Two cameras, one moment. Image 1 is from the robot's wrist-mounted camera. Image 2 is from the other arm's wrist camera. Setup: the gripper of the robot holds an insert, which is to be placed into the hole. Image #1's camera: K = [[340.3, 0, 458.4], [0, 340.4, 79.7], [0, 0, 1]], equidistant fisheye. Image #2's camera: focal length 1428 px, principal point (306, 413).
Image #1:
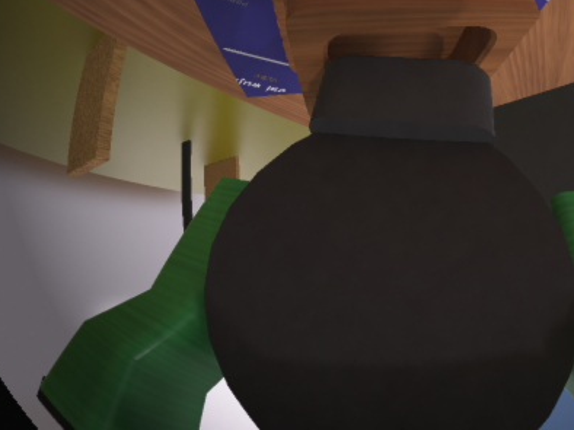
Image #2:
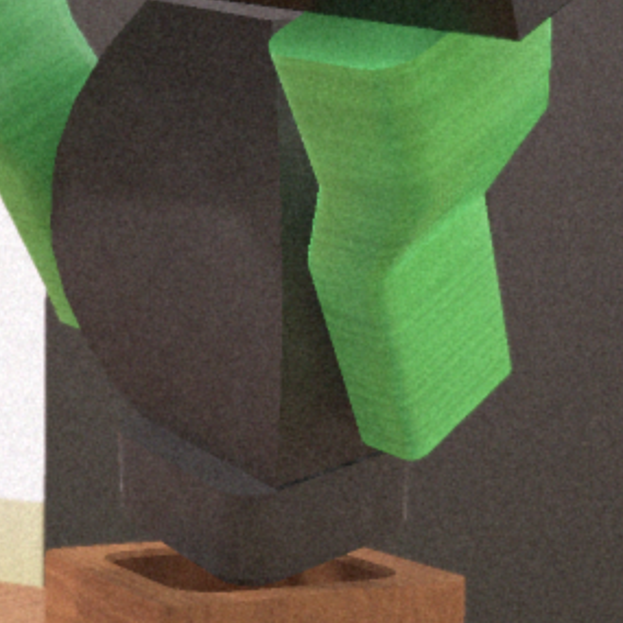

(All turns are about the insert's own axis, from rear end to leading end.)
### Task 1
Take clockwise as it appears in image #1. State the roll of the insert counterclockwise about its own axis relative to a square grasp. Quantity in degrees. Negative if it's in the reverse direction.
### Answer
-5
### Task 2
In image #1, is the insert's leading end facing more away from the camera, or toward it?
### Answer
away
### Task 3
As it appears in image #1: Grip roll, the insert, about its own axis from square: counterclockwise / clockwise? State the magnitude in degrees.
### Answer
5° clockwise
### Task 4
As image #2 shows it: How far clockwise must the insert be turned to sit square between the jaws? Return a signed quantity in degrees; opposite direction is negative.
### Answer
-5
